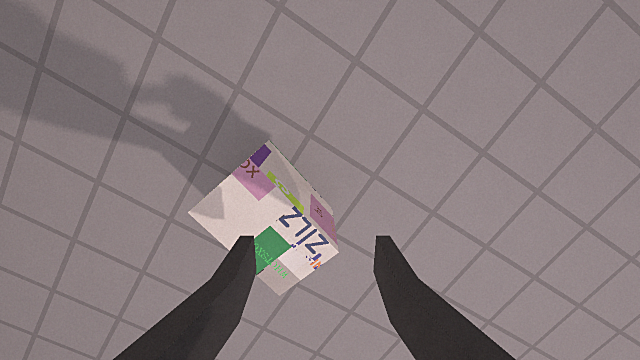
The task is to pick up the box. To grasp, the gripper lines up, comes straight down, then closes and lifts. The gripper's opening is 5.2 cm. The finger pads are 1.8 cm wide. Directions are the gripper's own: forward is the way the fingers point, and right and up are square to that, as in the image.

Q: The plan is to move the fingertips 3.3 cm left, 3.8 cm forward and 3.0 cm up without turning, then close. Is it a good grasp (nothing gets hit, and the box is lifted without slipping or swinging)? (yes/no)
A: no

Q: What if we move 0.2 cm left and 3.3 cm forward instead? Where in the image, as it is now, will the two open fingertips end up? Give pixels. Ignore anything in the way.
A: (263, 219) and (357, 219)

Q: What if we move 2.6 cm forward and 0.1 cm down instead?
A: (266, 227) and (364, 227)
